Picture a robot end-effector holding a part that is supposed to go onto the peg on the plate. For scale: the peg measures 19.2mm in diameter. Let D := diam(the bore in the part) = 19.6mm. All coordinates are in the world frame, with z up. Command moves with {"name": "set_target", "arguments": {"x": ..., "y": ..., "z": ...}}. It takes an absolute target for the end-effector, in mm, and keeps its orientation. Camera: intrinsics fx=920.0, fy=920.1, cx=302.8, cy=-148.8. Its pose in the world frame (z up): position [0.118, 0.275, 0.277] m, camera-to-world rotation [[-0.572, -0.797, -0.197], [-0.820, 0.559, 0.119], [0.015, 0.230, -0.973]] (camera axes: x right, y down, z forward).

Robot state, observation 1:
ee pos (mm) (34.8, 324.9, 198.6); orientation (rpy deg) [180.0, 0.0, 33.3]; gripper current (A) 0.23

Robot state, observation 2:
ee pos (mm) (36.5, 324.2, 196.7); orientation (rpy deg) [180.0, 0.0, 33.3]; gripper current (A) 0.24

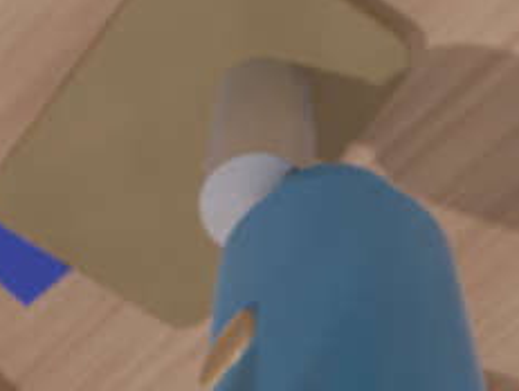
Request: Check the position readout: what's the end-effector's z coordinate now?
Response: 196.7 mm

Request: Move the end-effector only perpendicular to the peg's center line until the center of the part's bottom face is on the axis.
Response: {"name": "set_target", "arguments": {"x": 46.4, "y": 332.4, "z": 196.7}}
